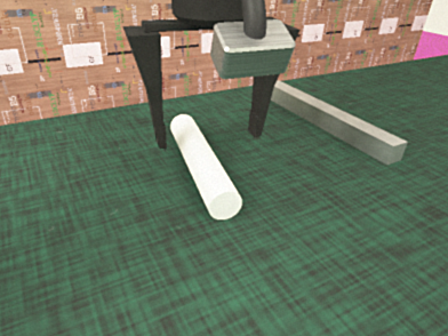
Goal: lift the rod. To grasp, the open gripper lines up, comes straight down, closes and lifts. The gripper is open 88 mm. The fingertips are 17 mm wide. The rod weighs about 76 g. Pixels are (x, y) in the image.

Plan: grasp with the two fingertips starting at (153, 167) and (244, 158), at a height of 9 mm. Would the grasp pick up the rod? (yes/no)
yes
